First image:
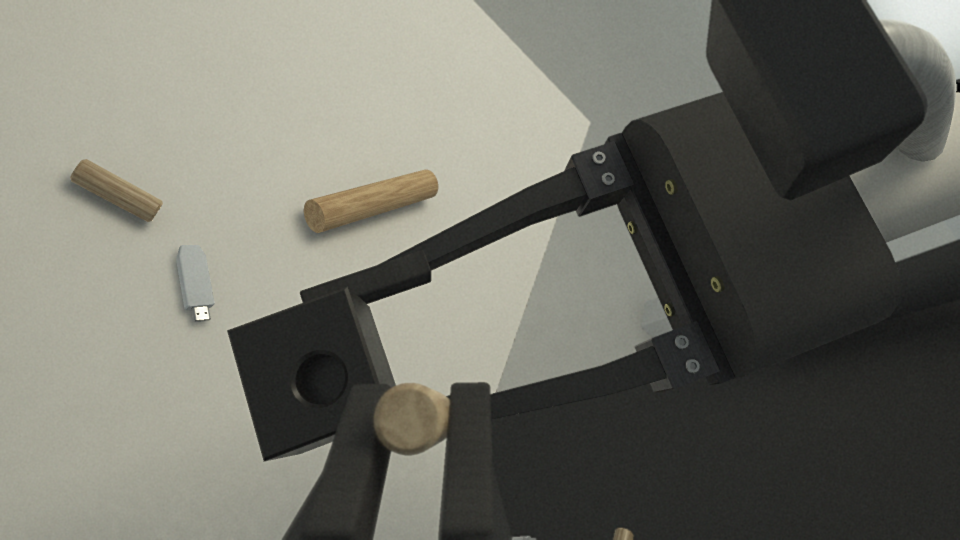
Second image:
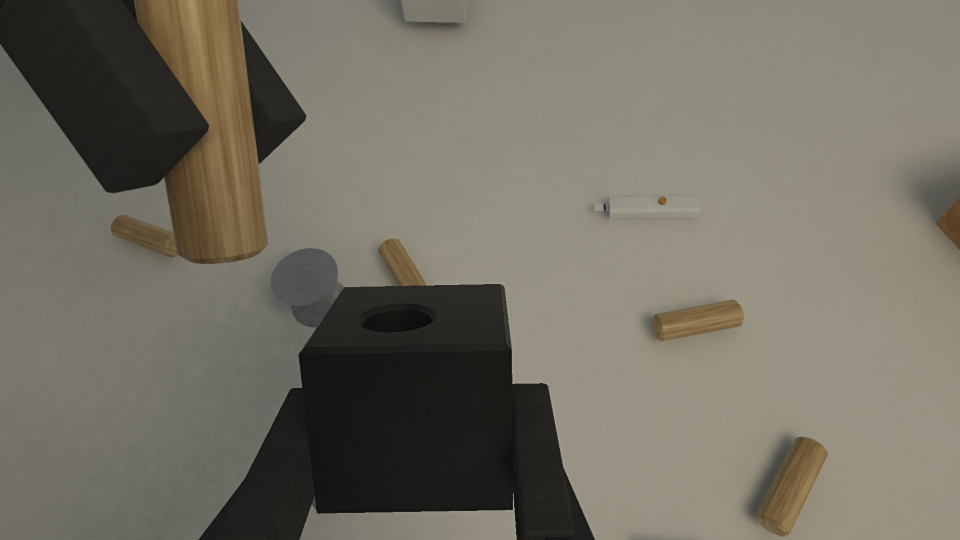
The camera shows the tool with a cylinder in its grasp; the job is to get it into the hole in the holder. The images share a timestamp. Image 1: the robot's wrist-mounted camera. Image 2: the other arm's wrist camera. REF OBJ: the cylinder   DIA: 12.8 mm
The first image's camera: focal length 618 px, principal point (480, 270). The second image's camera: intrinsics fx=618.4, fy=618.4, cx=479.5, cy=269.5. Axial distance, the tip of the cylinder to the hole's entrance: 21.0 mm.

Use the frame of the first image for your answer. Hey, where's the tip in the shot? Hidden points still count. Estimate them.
(429, 417)
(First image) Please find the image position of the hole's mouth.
(319, 378)
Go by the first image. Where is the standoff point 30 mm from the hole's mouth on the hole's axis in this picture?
(284, 371)
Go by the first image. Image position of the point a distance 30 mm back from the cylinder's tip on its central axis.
(414, 418)
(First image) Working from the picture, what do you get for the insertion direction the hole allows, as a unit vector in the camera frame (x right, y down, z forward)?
[0.01, 0.23, 0.97]
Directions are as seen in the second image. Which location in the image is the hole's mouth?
(397, 316)
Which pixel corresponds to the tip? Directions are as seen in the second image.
(224, 254)
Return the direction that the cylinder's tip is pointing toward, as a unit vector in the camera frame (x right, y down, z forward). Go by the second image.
[0.02, 0.96, 0.29]
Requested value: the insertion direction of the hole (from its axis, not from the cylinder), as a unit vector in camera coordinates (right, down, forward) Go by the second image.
[0.02, 0.96, 0.29]
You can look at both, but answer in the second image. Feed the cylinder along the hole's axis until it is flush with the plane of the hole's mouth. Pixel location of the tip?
(243, 380)
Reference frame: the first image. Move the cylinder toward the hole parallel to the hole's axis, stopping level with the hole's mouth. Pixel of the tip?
(436, 417)
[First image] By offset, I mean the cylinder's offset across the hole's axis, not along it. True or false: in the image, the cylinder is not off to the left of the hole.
True
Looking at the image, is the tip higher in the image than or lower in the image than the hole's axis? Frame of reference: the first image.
lower
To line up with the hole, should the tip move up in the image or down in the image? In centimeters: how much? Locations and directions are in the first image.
up, 1.04 cm
